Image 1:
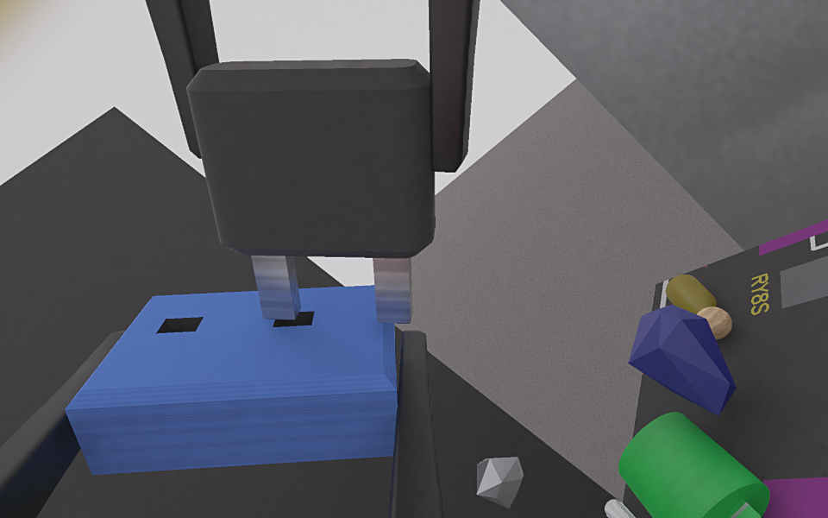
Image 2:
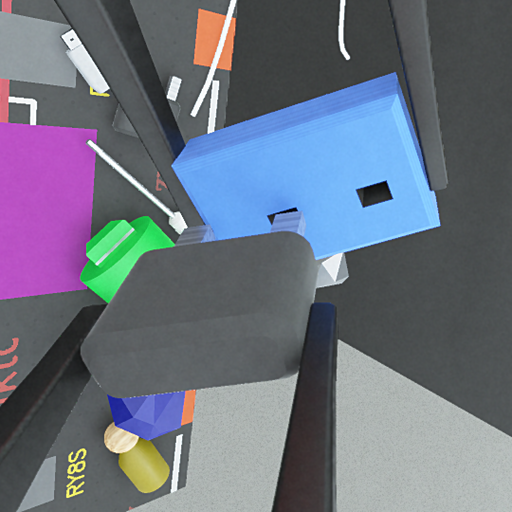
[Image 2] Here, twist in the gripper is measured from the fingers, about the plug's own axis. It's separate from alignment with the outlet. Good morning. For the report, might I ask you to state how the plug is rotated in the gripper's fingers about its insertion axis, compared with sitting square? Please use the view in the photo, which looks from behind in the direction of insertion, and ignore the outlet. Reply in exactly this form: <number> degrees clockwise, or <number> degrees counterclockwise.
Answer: 9 degrees counterclockwise
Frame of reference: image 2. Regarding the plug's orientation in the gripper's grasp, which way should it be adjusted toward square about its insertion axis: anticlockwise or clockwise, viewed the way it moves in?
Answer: Clockwise
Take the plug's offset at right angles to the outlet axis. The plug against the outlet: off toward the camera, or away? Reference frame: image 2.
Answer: away
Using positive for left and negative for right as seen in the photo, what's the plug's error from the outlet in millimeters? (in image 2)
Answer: +17.5 mm
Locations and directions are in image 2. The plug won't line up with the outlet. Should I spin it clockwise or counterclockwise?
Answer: Spin it 9° counterclockwise.
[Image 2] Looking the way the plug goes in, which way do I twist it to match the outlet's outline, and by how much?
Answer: Counterclockwise, 9°
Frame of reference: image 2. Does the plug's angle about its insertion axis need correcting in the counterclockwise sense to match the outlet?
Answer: Yes.
